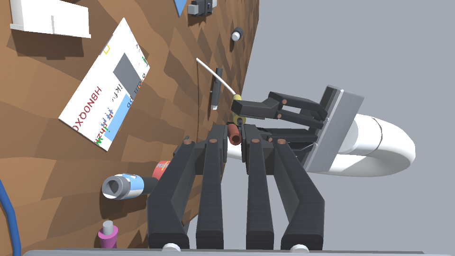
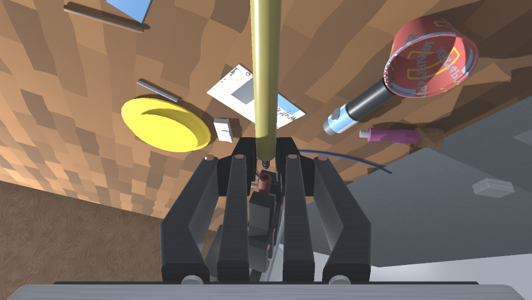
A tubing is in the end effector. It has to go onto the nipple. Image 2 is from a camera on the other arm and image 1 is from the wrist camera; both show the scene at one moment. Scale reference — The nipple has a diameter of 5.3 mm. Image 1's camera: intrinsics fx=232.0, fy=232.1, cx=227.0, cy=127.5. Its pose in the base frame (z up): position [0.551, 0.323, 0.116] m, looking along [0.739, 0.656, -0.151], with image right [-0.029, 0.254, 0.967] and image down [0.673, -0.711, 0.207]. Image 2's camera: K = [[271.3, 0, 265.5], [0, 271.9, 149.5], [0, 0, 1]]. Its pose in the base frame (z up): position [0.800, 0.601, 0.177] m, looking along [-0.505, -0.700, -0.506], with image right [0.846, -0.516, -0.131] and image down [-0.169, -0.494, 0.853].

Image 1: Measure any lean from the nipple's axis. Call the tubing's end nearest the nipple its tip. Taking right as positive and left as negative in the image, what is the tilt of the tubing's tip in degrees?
-7°
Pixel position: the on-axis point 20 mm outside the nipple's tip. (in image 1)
(241, 131)
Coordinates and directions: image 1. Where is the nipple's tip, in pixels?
(240, 124)
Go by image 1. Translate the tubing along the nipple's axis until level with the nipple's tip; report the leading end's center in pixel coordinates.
(231, 121)
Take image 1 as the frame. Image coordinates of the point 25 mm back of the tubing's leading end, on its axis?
(235, 138)
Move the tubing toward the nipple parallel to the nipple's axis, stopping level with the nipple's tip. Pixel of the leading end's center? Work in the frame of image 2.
(265, 157)
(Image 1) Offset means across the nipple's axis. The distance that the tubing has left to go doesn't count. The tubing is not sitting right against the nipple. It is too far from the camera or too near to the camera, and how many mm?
Too near to the camera, by 3.5 mm.
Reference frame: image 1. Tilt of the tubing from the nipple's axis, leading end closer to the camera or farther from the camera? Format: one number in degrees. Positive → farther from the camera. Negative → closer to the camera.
2
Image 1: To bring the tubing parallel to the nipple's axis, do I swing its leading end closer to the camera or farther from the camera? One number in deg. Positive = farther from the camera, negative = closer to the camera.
-2
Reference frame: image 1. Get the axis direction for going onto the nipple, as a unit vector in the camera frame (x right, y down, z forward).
[0.01, -0.32, 0.95]
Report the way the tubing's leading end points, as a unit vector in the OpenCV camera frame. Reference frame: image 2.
[0.08, -0.73, -0.67]
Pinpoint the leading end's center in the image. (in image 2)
(265, 177)
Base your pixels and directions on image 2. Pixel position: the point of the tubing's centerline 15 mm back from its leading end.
(263, 189)
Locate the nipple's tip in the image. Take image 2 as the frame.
(266, 166)
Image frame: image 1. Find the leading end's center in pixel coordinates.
(231, 129)
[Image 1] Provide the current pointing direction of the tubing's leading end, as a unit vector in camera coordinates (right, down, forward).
[-0.10, -0.27, 0.96]
